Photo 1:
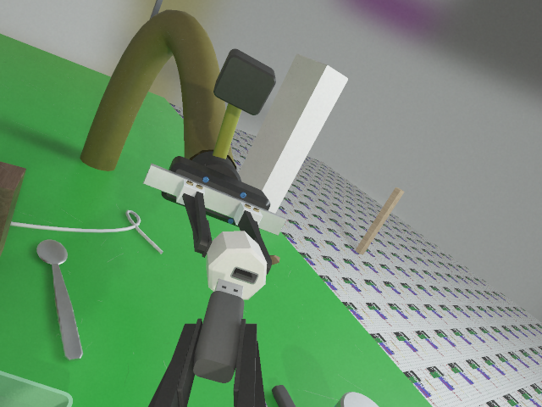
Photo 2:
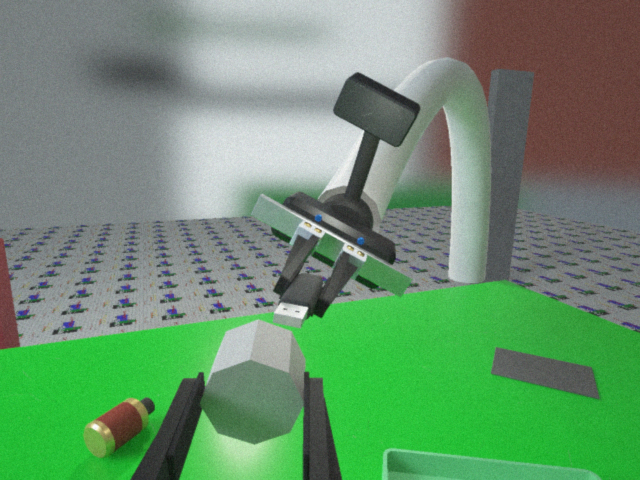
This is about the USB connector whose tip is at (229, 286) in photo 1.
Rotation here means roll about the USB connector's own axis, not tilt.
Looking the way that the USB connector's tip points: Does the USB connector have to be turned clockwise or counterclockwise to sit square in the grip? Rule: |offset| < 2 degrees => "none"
Counterclockwise
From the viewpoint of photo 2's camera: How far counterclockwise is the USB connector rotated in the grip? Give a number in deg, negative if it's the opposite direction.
19.1
